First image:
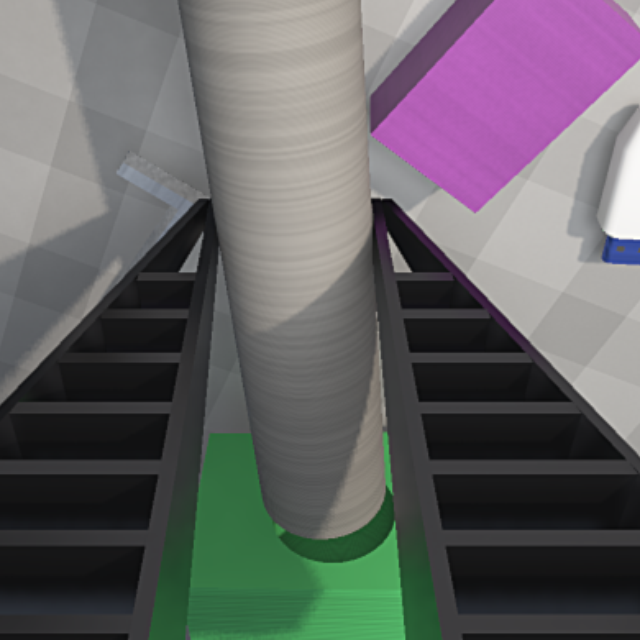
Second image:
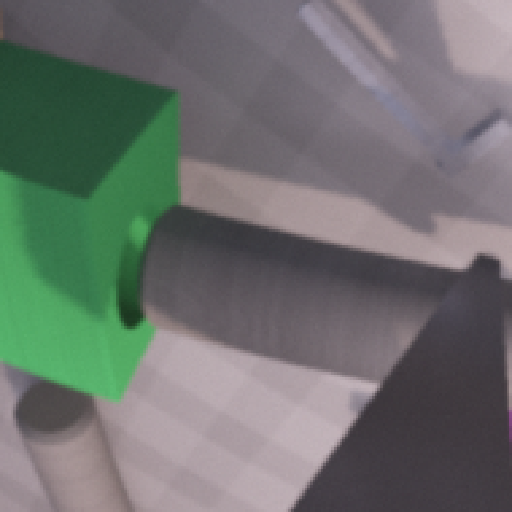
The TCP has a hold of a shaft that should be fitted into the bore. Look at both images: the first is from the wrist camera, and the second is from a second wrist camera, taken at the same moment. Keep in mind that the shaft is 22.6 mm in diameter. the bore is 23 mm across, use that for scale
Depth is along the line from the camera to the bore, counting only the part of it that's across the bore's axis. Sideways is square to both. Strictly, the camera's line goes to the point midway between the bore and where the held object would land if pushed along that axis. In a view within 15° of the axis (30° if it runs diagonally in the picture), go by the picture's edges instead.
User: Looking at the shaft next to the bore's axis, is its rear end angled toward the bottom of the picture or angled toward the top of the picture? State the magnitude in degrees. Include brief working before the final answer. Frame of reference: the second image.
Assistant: Leading end at (158, 263)
30 mm back along its center line: (313, 303)
If it were straight, that would be at (313, 305)
The difference has a component of 1.3 px toward the top of the picture
At about 5.67 px/mm, that's 1.3 / 5.67 = 0.2 mm
Its rear end leans asin(0.2 / 30) = 0° that way
Final answer: 0°

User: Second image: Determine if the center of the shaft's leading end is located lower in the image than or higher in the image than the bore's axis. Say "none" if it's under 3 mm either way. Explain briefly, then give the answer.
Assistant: Leading end at (158, 263), bore at (141, 268)
Gap along the axis ≈ 3.2 mm
Pushed straight in, it lands at (142, 258)
Its miss has a component of 9.6 px toward the top of the picture
Scale that way ≈ 5.54 px/mm
Offset = 9.6 / 5.54 = 1.7 mm
Final answer: none

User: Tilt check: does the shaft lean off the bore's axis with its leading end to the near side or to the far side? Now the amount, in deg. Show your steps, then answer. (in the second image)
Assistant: If it were straight, the shaft would be seen about 70° from end-on
It's seen about 69° from end-on
Its rear end leans 70 - 69 = 1° to the near side, so its leading end points to the far side
Final answer: far side, 1°
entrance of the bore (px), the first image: (333, 509)
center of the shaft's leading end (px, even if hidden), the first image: (324, 494)
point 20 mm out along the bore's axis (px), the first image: (327, 432)
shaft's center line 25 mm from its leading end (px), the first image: (313, 394)
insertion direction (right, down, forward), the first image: [0.07, 0.84, 0.55]
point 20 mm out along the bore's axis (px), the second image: (242, 296)
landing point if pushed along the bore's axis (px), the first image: (325, 506)
